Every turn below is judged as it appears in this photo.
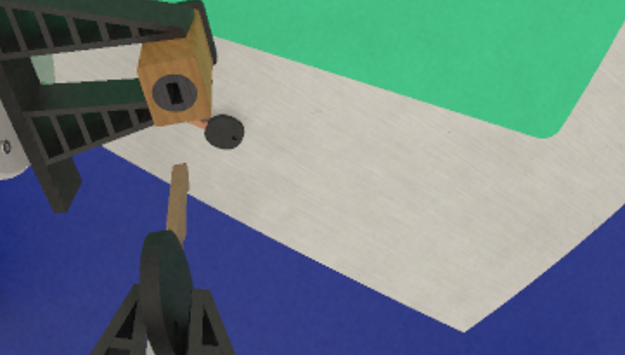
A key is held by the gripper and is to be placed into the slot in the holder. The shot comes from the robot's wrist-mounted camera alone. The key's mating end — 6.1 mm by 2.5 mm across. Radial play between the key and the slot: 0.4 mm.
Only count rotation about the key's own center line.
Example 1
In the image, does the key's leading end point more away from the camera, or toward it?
Away
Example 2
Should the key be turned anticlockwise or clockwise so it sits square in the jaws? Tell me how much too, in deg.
19° clockwise
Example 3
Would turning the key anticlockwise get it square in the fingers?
No
